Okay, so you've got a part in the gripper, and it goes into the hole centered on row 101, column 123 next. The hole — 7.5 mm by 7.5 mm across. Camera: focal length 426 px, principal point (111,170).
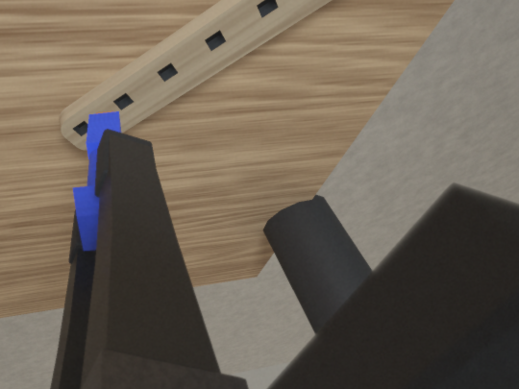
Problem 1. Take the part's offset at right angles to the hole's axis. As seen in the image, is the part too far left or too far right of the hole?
Too far left
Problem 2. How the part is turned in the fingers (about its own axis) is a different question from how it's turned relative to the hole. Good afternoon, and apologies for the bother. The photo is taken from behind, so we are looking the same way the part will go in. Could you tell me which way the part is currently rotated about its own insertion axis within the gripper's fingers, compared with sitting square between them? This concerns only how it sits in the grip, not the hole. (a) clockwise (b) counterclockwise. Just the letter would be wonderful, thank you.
b
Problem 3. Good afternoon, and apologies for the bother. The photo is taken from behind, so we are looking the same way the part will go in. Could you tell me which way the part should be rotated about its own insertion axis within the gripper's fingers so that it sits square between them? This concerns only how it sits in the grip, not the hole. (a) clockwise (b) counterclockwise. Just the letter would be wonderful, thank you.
a
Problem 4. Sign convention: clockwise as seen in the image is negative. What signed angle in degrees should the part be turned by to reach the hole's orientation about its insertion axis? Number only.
29
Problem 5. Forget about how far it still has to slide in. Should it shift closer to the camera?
No
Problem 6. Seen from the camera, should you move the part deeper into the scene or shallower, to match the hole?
Deeper
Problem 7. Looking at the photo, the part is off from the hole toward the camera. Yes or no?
Yes
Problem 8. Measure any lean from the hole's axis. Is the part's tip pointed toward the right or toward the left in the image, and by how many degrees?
Toward the right, 6°
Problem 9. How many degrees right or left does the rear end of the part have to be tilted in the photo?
6° right.
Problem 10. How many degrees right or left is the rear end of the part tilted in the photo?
6° left.
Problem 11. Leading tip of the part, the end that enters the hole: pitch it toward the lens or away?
Toward the lens
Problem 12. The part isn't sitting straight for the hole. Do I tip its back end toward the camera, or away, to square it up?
Away
